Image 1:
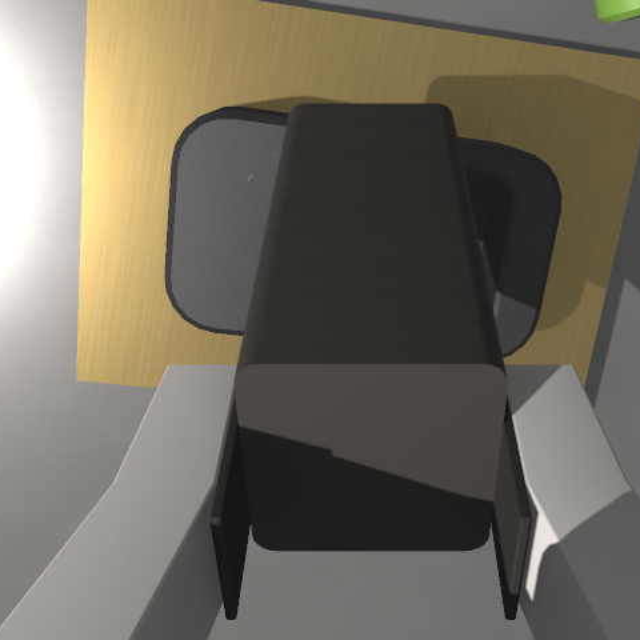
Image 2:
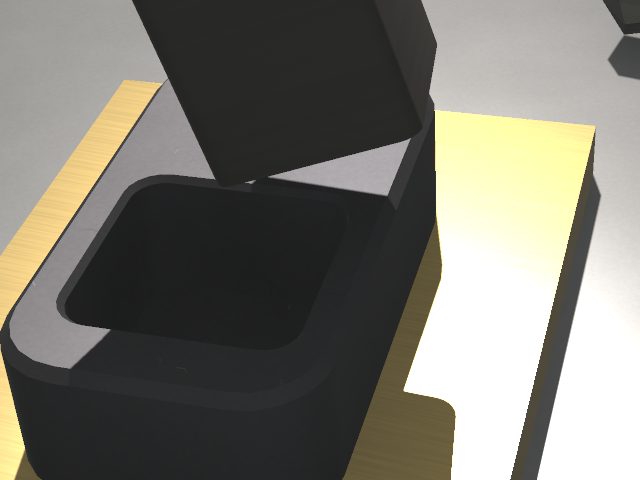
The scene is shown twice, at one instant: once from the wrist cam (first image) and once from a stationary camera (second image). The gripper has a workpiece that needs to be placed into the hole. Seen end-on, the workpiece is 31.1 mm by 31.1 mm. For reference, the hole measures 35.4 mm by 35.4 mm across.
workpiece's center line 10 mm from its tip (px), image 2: (305, 51)
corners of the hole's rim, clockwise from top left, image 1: (358, 158), (518, 179), (489, 333), (338, 316)
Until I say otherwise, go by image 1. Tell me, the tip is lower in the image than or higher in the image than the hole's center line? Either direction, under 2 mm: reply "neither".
higher
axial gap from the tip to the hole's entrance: 16.8 mm
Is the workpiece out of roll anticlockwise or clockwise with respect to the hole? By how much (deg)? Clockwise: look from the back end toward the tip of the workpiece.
anticlockwise, 9°
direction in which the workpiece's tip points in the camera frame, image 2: [0.35, 0.81, 0.47]
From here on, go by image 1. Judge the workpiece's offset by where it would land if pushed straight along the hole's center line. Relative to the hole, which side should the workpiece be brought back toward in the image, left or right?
Right
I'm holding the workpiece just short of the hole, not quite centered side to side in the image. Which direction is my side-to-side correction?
Rightward.
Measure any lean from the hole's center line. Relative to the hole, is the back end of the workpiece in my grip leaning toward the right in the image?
No
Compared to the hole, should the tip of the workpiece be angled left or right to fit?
Left.
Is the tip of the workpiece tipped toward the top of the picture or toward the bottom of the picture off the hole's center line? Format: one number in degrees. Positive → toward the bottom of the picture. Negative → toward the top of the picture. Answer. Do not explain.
-18
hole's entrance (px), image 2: (209, 255)
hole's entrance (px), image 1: (426, 249)
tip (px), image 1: (370, 181)
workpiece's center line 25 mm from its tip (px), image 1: (370, 242)
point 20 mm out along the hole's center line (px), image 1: (440, 268)
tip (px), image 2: (330, 110)
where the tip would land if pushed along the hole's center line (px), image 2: (336, 203)
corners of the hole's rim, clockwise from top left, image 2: (140, 174), (356, 199), (291, 349), (51, 316)
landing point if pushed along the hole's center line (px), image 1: (364, 171)
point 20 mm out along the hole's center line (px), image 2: (195, 142)
